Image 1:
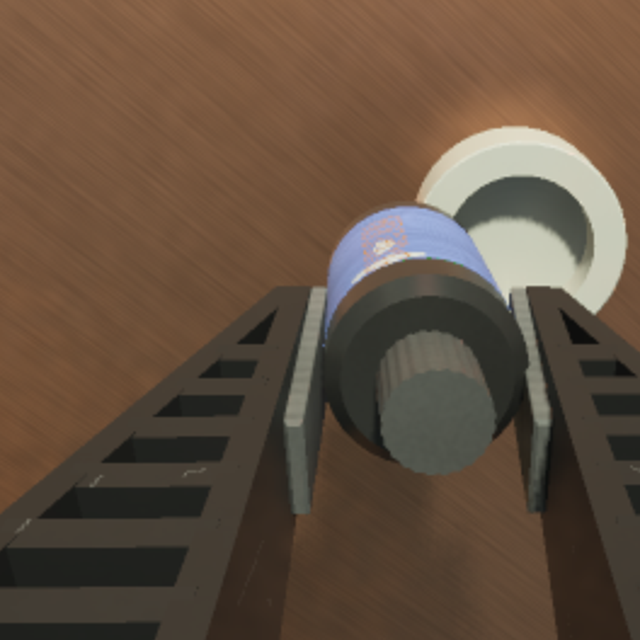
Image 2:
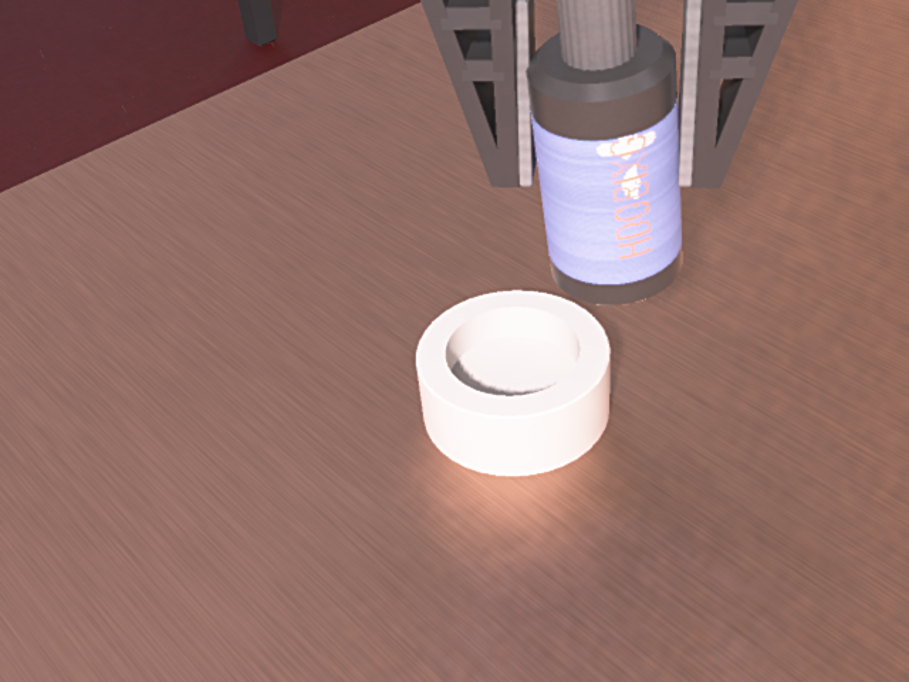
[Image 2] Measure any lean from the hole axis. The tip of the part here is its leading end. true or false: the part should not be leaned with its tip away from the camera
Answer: true
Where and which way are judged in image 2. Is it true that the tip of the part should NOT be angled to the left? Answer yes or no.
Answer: no
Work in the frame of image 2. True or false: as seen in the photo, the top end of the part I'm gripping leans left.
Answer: True
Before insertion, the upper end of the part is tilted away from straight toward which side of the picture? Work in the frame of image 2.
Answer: Left
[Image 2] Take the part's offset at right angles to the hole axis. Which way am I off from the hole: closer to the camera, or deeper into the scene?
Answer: Closer to the camera.
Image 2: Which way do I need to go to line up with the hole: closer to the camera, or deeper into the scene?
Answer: Deeper into the scene.
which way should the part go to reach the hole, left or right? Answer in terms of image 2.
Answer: left
